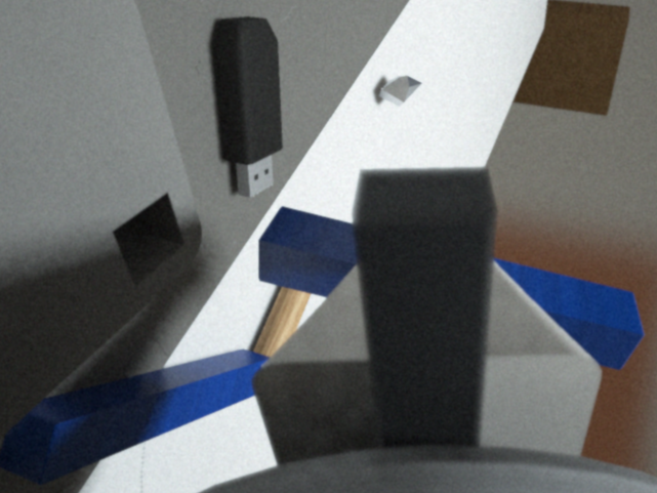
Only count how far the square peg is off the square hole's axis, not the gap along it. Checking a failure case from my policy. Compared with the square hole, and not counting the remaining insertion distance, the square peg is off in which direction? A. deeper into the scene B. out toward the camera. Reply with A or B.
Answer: A

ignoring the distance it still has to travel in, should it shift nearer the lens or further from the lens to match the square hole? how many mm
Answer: nearer the lens, 18 mm

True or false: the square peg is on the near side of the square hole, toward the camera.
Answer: False

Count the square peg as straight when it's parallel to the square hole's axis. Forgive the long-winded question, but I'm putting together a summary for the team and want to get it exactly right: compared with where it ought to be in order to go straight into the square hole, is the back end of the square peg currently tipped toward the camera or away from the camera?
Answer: Away

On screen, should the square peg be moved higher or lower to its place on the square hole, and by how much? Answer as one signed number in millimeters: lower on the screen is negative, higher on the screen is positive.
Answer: -5 mm
